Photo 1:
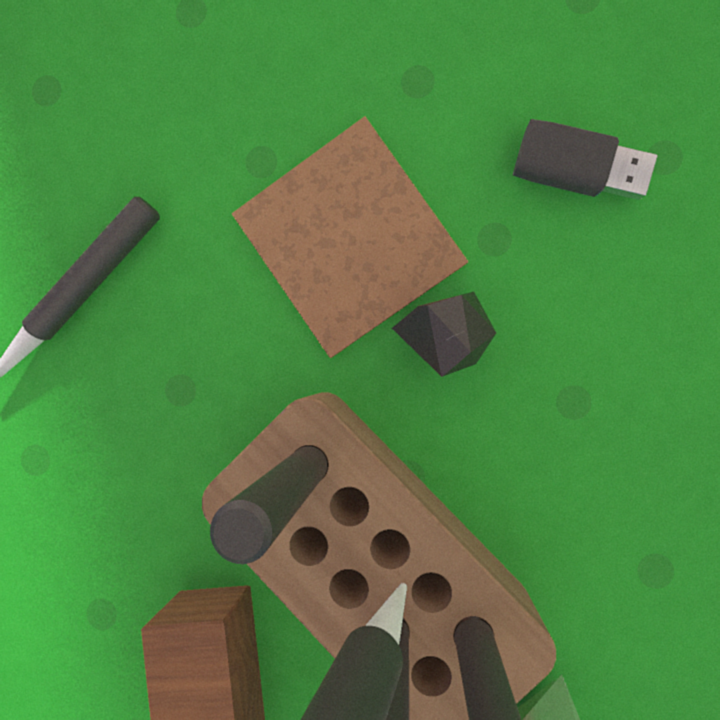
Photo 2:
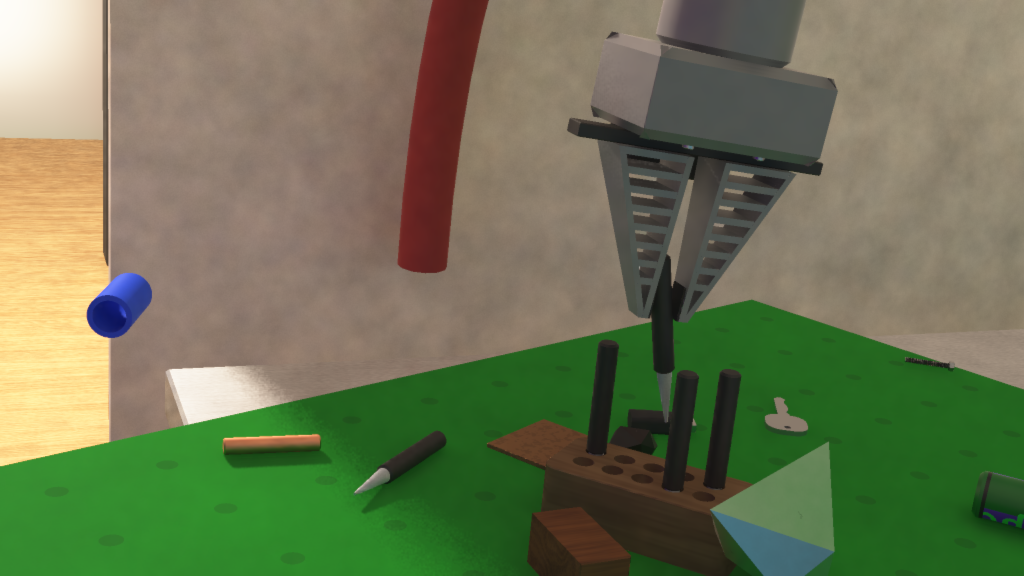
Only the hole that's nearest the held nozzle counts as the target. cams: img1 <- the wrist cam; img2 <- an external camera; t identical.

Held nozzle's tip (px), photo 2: [666, 421]
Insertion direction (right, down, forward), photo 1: [0.09, 0.01, 1.00]
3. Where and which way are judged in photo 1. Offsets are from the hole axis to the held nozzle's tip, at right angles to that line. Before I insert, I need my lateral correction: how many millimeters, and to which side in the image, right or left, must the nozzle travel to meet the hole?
3.4 mm, left
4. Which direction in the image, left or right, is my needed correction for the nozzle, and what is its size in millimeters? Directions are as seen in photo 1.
Left, 3.4 mm
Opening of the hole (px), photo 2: [653, 467]
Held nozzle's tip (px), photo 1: [403, 586]
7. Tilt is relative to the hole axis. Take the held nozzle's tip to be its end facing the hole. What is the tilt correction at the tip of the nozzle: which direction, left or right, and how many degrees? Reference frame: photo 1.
Left, 10°
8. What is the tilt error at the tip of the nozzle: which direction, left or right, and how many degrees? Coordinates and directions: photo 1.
Right, 10°
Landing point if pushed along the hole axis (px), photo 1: [403, 547]
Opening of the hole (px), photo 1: [390, 549]
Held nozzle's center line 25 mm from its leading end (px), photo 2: [664, 372]
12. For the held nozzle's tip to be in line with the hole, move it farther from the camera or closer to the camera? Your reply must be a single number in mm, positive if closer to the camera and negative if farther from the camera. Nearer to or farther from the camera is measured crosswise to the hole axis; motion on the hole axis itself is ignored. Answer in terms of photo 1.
-0.6
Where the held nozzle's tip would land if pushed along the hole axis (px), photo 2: [660, 467]
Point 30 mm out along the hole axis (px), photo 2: [661, 408]
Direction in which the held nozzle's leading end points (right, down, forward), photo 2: [0.08, 0.94, 0.32]
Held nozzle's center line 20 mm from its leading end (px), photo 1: [382, 635]
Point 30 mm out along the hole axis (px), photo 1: [385, 603]
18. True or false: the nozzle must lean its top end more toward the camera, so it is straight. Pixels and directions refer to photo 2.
False
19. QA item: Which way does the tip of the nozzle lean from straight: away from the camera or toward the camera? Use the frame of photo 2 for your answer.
The tip leans 4° away from the camera.
